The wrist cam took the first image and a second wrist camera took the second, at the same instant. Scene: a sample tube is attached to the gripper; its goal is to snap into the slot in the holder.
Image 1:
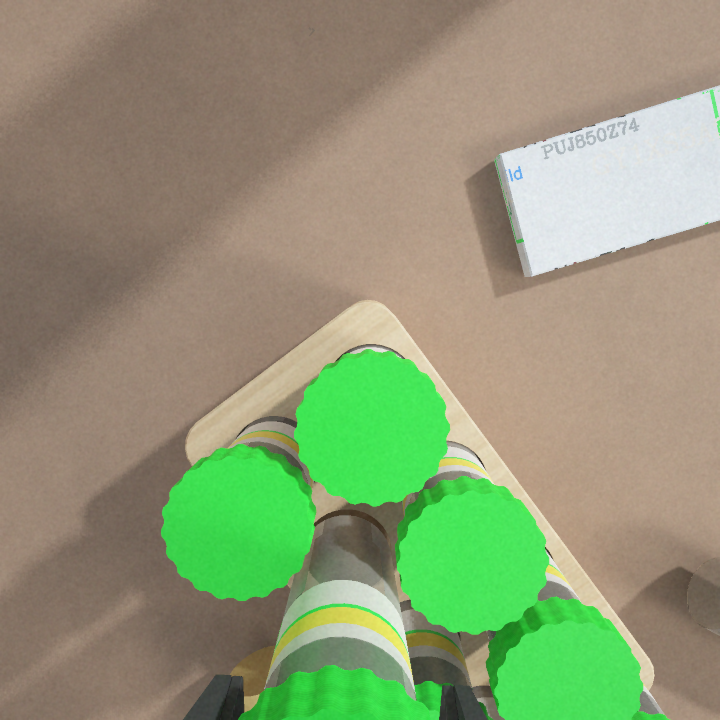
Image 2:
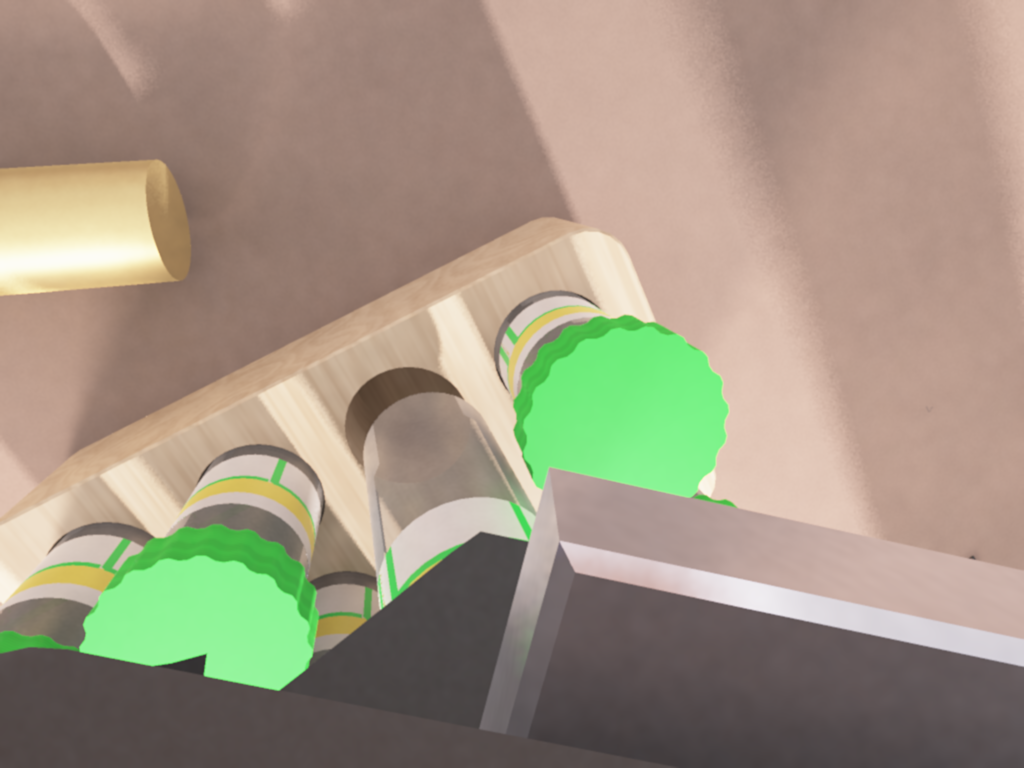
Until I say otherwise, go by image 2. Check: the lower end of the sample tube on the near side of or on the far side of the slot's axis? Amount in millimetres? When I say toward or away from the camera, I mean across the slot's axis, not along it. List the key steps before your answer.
Image 2: leading end at (428, 450), slot at (408, 426)
Image 1: leading end at (345, 559), slot at (347, 551)
Let g be the gap along the axis, d the offset away from image 2's camera, and s the offset to the right in image 2
s ≈ 3.8 mm
In image 2 it looks 5.3 mm out along the axis: 0.35 g + 0.94 d - 0.03 s = 5.3
In image 1 it looks 2.2 mm out along the axis: 0.45 g - 0.29 d - 0.85 s = 2.2
Solving: g = 12.7 mm, d = 1.0 mm
Final answer: Far side, 1.0 mm

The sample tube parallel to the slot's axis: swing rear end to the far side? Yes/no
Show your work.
If it were straight, the sample tube would be seen about 23° from end-on
It's seen about 26° from end-on
Its rear end leans 26 - 23 = 3° to the far side, so its leading end points to the near side
Final answer: No

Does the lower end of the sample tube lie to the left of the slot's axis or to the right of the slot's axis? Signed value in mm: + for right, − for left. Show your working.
Leading end at (428, 450), slot at (408, 426)
Gap along the axis ≈ 12.8 mm
Pushed straight in, it lands at (425, 428)
Its miss has a component of 17.0 px right
Scale that way ≈ 4.47 px/mm
Offset = 17.0 / 4.47 = 3.8 mm
Final answer: 3.8

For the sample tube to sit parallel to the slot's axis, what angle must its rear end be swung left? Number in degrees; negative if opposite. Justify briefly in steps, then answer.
Leading end at (428, 450)
30 mm back along its center line: (453, 525)
If it were straight, that would be at (437, 520)
The difference has a component of 15.4 px right
At about 6.01 px/mm, that's 15.4 / 6.01 = 2.6 mm
Its rear end leans asin(2.6 / 30) = 5° that way, so its leading end points left
Final answer: 5

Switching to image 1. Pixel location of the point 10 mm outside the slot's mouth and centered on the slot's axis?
(346, 567)

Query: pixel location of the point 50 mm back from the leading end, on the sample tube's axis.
(341, 656)

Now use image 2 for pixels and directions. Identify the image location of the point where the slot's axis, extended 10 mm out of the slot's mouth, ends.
(409, 443)

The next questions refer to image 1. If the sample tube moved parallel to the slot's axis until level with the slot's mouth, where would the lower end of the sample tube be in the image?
(347, 539)
